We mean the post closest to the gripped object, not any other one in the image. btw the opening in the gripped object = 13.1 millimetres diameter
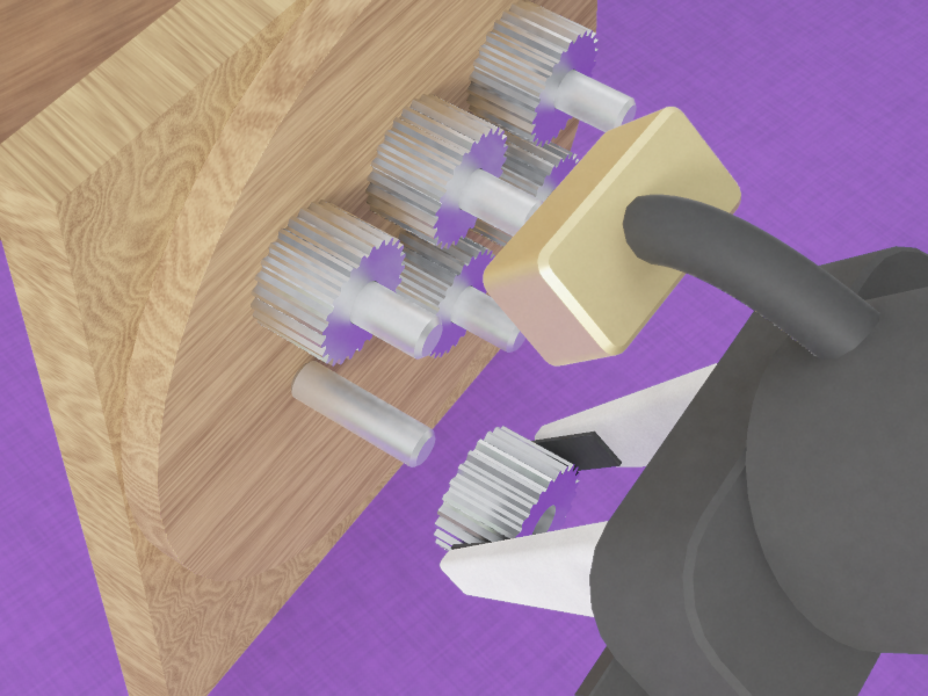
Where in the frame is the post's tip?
(425, 450)
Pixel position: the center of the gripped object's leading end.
(473, 486)
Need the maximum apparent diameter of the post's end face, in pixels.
33 px
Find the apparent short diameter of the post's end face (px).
10 px
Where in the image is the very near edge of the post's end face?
(421, 448)
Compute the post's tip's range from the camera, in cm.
44.4 cm
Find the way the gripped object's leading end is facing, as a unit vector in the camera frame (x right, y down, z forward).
[-0.82, -0.44, 0.36]
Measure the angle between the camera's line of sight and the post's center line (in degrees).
73 degrees
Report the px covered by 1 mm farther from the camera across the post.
1.0
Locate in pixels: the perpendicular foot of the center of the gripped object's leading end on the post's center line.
(481, 483)
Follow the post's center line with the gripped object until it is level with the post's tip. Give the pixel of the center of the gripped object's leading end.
(416, 453)
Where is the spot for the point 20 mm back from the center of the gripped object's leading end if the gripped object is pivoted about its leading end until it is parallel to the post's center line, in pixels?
(533, 522)
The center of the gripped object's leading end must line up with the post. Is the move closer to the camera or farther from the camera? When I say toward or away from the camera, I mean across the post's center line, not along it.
Farther
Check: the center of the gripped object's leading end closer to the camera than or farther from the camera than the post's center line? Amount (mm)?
Closer, 6.6 mm
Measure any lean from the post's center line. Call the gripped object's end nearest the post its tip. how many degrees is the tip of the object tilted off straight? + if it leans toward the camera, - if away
-3°
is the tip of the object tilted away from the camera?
yes
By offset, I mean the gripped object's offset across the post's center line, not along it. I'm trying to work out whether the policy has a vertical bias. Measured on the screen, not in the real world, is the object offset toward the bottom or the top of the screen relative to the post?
Bottom
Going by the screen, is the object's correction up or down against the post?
The correction is up on the screen.
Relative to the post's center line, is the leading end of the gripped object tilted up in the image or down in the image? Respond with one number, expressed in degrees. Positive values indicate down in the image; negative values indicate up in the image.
1
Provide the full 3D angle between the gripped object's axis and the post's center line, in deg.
4 degrees
